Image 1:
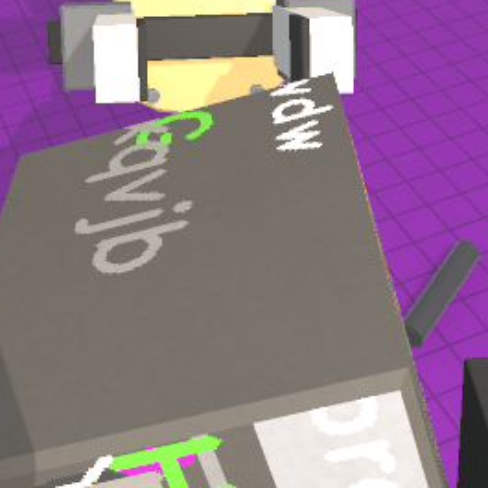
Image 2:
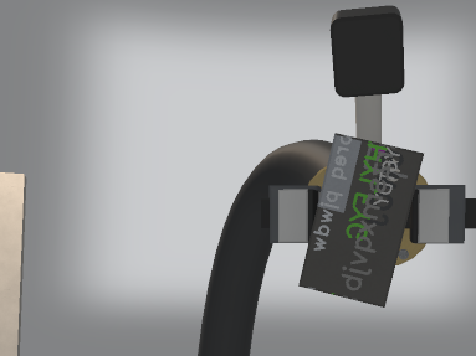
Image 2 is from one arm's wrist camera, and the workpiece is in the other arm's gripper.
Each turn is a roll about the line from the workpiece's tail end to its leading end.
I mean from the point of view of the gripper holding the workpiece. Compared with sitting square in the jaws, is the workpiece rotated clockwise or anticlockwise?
Anticlockwise

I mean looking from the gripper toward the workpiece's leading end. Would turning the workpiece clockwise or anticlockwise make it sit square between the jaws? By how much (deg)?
Clockwise, 13 deg

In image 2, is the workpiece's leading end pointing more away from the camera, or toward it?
Toward

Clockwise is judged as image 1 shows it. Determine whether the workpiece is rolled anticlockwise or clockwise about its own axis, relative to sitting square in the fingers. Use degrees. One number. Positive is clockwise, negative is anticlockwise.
-13
